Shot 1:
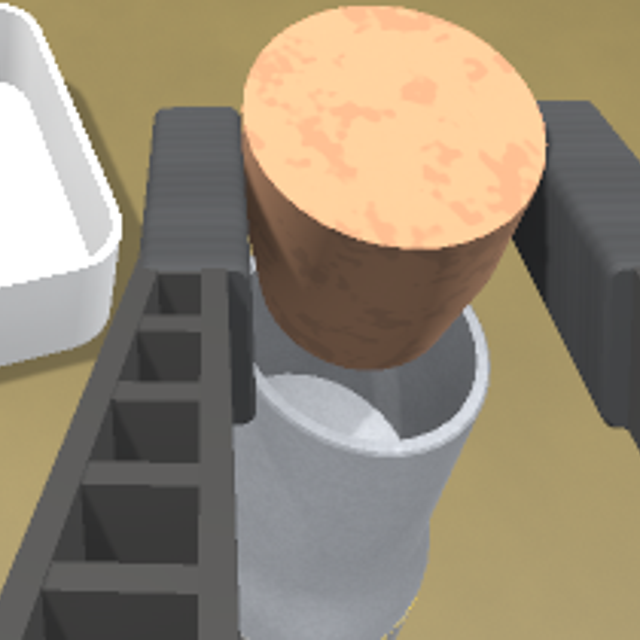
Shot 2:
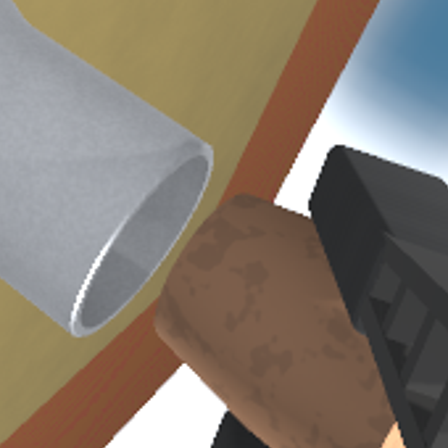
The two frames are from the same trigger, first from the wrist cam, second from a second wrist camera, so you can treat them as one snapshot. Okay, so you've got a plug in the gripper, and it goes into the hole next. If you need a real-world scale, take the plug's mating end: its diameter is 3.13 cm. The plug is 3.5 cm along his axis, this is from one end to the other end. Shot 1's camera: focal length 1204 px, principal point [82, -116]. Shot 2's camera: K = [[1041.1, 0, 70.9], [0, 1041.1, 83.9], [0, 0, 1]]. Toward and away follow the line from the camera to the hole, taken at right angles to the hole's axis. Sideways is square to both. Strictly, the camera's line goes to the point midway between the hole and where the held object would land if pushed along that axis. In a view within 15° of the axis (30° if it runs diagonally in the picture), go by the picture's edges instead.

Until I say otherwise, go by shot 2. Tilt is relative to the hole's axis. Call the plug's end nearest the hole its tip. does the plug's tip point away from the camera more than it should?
yes

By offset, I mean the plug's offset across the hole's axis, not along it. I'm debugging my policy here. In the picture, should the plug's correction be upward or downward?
Downward

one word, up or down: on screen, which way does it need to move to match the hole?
down

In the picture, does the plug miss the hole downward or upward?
It misses upward in the picture.

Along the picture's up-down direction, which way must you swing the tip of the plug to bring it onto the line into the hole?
Upward

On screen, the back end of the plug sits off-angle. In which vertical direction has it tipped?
Up
